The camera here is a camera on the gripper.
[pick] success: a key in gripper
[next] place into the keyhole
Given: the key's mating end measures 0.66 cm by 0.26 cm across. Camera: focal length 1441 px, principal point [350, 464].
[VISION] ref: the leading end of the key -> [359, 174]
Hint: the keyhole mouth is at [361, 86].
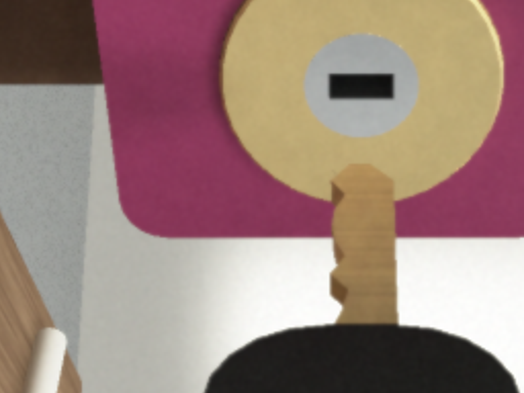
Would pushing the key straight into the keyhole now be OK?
Yes. It's lined up and straight, so slide it straight in.
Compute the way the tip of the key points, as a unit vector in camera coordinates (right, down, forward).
[0.00, -0.69, 0.72]
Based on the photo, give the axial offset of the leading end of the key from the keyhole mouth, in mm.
18
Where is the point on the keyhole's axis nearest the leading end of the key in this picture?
[362, 175]
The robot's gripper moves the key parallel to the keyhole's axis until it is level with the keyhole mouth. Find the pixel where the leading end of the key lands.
[359, 86]
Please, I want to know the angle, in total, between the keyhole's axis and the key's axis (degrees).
0
